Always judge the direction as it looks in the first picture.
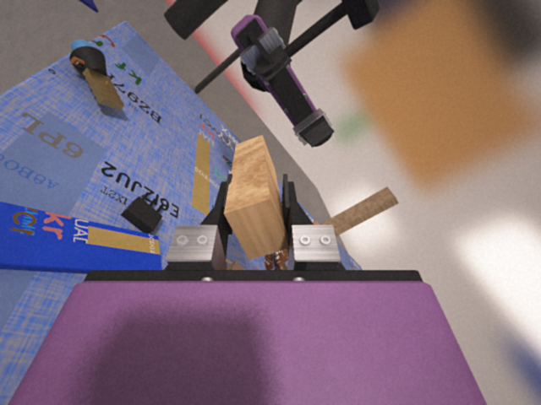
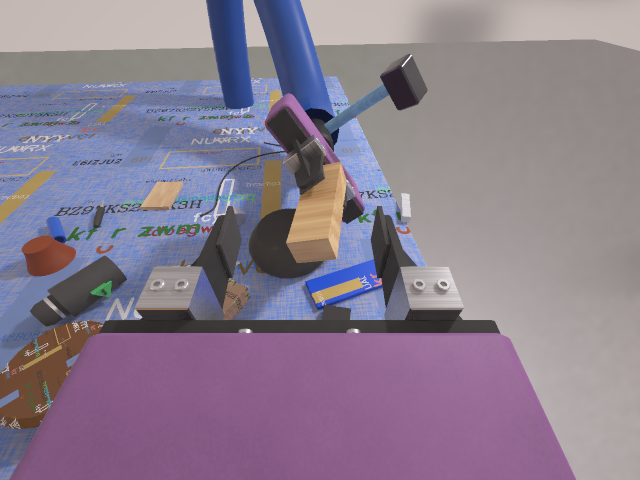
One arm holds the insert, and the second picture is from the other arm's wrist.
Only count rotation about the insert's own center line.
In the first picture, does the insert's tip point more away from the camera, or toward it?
Away

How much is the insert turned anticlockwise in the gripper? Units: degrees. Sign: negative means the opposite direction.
19.2
